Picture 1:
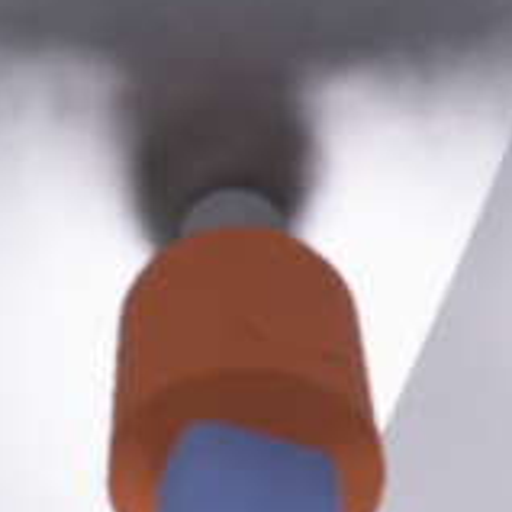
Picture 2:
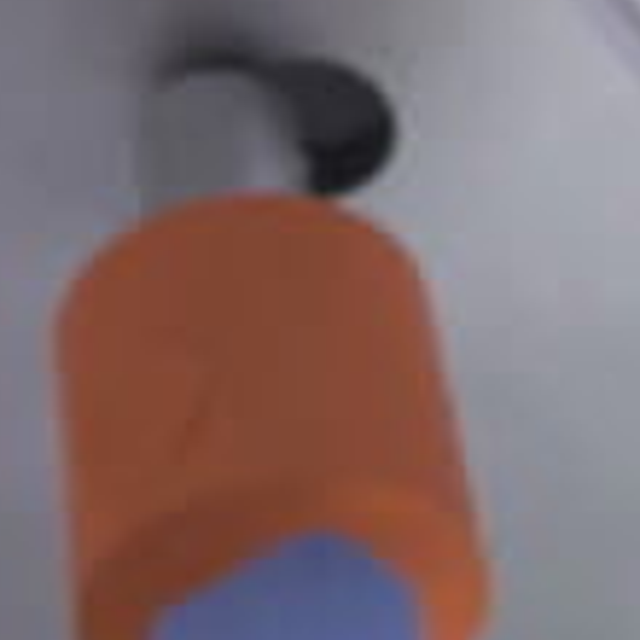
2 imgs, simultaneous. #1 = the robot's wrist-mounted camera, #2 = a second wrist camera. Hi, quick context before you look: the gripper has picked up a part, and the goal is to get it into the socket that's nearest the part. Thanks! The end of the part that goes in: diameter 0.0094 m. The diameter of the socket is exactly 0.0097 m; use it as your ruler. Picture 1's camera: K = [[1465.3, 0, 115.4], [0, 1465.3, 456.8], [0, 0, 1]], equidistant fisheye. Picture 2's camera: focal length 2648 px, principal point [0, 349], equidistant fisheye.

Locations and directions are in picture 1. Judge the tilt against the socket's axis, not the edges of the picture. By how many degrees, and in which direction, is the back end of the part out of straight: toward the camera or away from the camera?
11°, away from the camera
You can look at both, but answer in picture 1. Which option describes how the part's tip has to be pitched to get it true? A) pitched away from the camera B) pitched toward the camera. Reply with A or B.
A
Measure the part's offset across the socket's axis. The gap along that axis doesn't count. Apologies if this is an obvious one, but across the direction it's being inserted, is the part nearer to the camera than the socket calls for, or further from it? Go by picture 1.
nearer
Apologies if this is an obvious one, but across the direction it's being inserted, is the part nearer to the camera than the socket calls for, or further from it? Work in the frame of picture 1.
nearer
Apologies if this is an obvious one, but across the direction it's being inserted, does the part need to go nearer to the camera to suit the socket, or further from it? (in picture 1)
further
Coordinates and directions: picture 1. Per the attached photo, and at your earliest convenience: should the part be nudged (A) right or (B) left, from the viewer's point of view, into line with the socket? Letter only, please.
A
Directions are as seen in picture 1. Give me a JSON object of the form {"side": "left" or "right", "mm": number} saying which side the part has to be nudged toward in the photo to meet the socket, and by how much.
{"side": "right", "mm": 1.5}
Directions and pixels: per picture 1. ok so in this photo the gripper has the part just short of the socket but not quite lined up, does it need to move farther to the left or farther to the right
farther to the right
